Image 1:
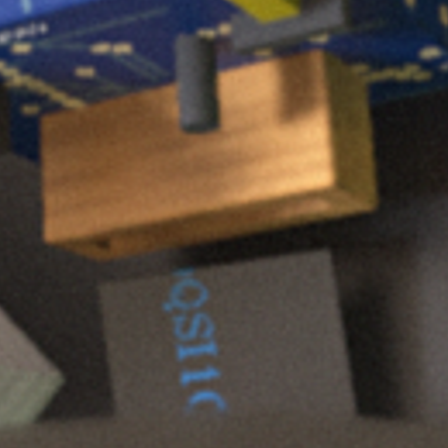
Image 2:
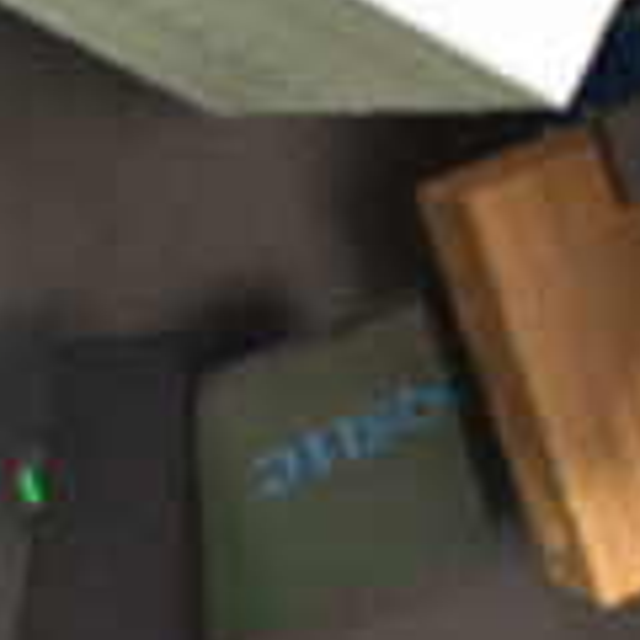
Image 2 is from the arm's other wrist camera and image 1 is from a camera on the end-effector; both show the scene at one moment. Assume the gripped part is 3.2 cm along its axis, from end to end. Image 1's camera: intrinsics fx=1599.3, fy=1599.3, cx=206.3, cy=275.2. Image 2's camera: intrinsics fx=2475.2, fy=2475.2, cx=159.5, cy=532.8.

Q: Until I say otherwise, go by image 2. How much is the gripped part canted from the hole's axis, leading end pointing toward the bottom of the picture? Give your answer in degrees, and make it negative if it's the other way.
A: -1
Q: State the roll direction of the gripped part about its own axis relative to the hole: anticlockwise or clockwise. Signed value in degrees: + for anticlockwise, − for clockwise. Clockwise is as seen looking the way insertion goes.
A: -26
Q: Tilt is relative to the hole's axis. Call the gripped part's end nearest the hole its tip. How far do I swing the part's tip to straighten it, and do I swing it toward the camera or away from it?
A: 6°, away from the camera
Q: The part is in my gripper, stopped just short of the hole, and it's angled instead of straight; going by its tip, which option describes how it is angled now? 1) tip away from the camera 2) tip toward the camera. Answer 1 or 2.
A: 2
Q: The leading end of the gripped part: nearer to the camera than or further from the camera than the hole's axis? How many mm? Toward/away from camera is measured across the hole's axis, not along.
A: further, 1 mm
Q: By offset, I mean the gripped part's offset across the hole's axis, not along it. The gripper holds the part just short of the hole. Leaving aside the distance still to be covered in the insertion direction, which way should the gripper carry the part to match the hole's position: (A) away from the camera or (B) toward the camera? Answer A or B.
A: B
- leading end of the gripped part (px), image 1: (213, 267)
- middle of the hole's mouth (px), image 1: (208, 225)
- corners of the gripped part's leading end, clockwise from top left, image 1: (97, 282), (328, 248), (327, 251), (99, 285)
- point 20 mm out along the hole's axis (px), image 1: (221, 417)
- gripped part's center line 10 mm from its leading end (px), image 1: (228, 362)
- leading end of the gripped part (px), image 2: (455, 415)
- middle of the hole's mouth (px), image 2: (509, 398)
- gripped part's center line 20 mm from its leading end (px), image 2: (214, 520)
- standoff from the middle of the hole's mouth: 4 mm
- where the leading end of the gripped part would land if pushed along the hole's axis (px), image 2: (504, 394)
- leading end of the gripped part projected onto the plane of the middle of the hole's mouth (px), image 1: (210, 228)
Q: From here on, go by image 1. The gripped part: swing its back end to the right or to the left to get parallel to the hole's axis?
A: left
